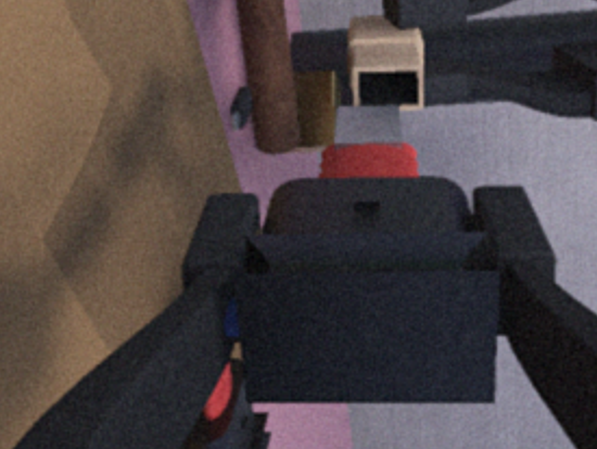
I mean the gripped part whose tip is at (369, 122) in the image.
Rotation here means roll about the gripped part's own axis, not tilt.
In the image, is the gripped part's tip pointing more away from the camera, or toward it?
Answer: Away
